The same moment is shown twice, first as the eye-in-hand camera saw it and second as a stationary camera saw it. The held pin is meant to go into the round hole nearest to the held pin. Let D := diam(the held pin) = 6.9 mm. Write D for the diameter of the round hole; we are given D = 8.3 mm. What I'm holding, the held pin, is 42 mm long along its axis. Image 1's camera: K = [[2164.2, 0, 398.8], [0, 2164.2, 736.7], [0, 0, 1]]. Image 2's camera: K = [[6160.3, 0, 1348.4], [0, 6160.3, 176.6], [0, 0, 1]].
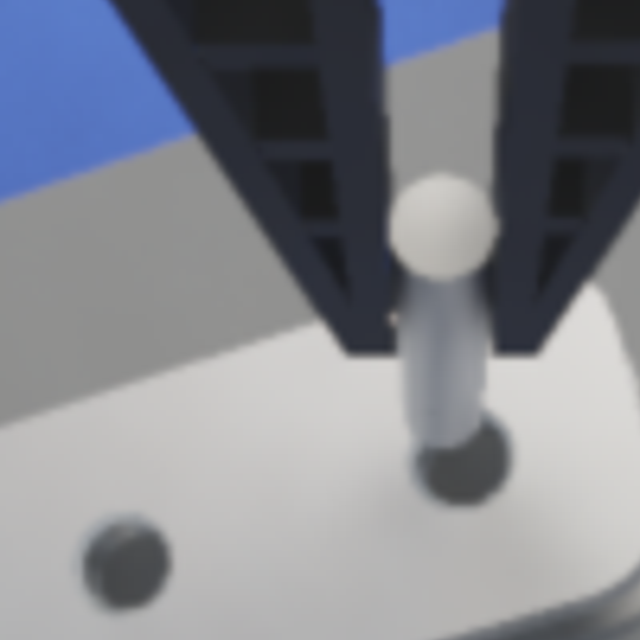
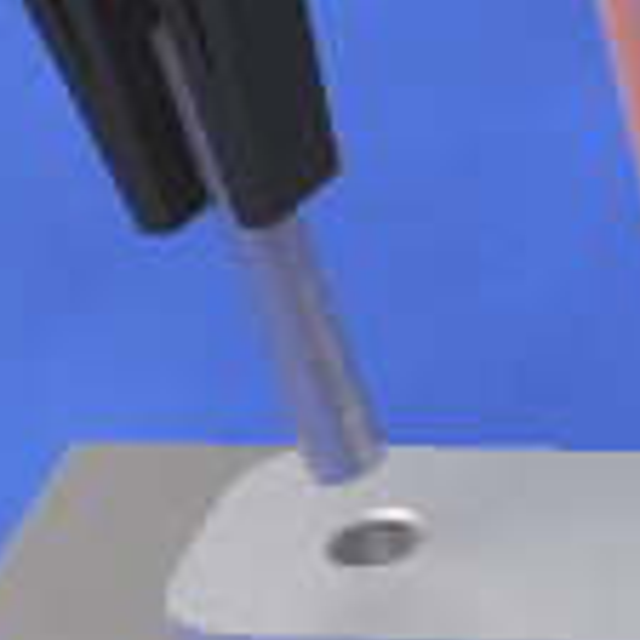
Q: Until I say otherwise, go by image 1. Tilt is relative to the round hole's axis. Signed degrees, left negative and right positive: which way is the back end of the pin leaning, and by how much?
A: +12°
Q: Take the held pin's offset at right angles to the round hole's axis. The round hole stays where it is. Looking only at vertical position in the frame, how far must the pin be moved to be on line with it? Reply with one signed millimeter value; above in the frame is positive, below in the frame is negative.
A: -2.0 mm
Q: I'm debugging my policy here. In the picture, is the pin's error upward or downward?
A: Upward
